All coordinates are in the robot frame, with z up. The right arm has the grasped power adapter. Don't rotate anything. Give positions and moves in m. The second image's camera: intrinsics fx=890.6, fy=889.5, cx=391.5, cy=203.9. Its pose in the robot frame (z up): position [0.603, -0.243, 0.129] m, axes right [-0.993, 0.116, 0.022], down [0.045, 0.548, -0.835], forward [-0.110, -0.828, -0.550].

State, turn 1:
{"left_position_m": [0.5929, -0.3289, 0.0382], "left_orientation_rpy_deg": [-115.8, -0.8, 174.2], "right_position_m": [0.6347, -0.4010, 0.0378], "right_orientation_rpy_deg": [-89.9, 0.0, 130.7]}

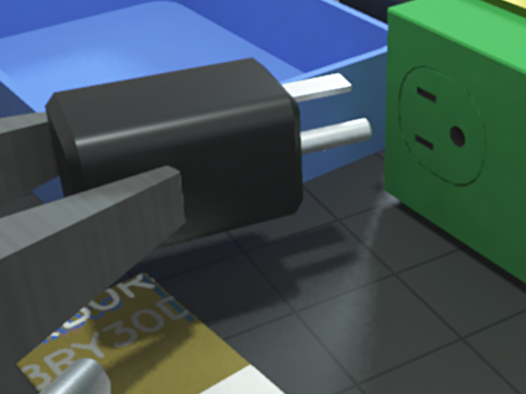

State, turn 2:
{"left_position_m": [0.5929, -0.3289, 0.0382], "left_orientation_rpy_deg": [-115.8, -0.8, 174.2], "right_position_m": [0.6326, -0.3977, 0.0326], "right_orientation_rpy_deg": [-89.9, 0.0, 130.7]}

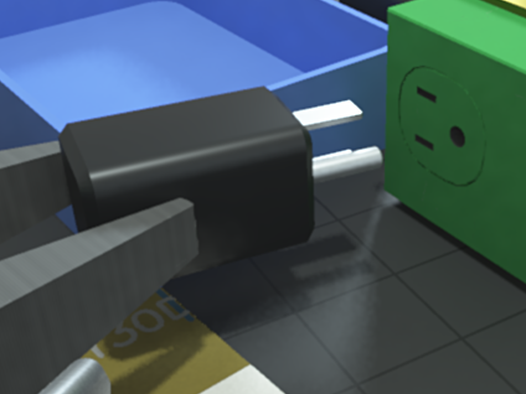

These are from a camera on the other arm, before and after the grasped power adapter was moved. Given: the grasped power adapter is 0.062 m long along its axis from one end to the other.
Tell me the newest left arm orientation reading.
[-115.8, -0.8, 174.2]

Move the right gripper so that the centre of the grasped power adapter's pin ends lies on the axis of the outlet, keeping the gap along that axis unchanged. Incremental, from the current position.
[-0.0011, 0.0016, -0.0015]

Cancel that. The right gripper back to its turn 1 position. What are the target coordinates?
[0.6347, -0.4010, 0.0378]

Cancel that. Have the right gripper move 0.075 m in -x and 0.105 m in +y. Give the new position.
[0.5576, -0.2927, 0.0326]
